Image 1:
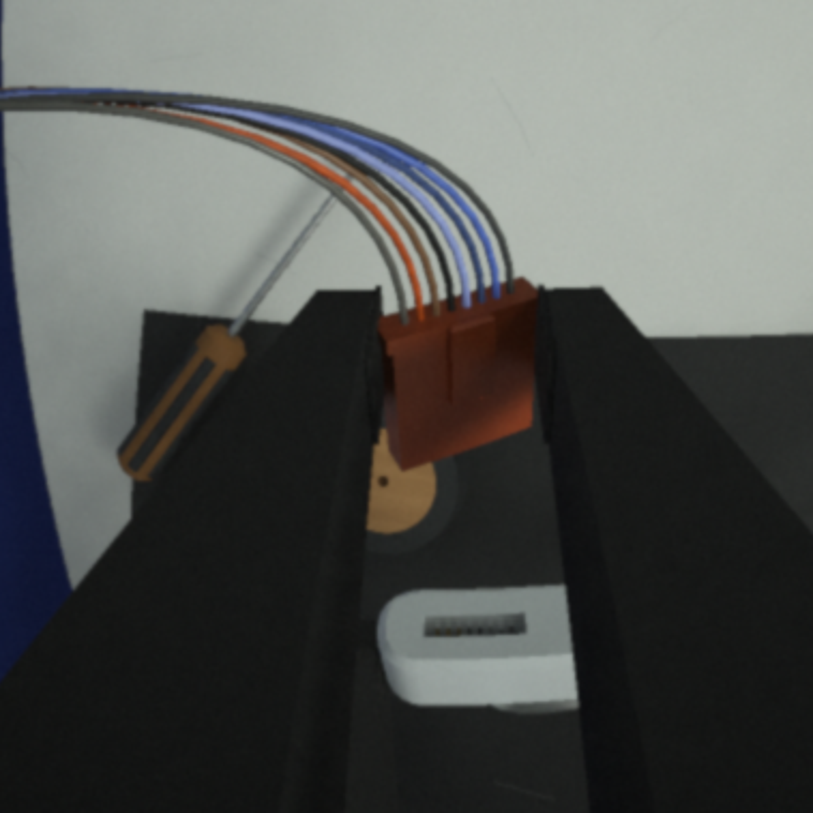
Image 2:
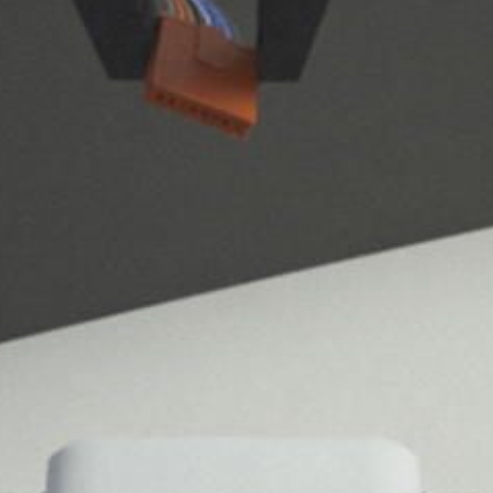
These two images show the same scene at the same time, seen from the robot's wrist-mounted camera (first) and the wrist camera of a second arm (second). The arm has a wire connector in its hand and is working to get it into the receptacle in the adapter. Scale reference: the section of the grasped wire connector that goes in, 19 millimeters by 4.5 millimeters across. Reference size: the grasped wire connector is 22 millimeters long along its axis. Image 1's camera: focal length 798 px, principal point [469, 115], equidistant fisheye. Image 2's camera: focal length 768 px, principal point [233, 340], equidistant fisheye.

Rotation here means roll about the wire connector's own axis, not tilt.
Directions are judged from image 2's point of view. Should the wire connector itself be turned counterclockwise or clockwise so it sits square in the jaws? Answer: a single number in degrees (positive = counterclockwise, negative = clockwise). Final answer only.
27
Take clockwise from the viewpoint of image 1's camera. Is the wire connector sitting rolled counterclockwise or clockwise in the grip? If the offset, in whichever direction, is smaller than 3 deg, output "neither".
Counterclockwise
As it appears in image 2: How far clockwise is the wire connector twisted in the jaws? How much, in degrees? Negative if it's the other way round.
27
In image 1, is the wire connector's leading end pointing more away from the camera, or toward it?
Away
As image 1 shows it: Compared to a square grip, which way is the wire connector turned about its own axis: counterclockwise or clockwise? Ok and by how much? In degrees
27 deg counterclockwise
